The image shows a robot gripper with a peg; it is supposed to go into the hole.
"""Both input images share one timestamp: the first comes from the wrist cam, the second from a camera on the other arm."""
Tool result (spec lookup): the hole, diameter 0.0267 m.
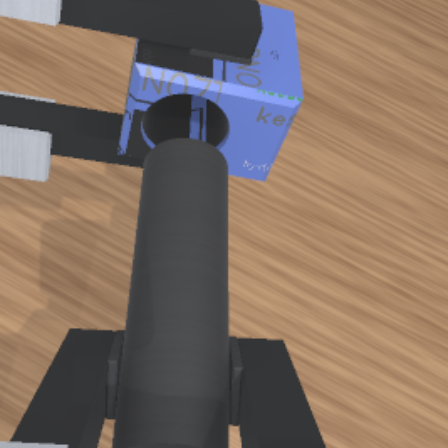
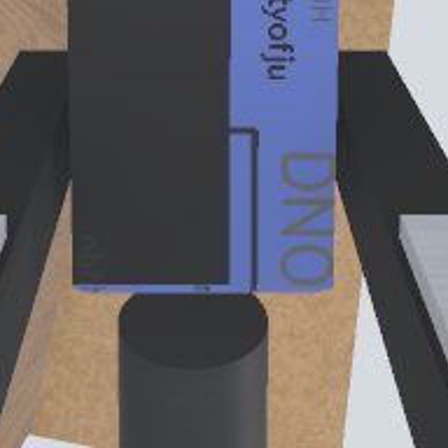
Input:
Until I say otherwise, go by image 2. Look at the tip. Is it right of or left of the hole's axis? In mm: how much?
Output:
Left, 1.3 mm

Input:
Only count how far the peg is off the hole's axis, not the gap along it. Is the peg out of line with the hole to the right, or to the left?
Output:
left
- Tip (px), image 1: [185, 169]
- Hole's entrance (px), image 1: [185, 129]
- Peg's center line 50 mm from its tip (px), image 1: [177, 320]
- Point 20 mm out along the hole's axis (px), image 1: [182, 177]
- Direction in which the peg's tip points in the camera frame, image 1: [0.04, -0.78, 0.62]
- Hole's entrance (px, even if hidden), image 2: [201, 233]
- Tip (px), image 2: [193, 318]
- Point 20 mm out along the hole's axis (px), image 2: [201, 350]
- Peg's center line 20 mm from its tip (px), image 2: [193, 431]
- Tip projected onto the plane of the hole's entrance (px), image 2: [192, 229]
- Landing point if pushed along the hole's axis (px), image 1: [187, 133]
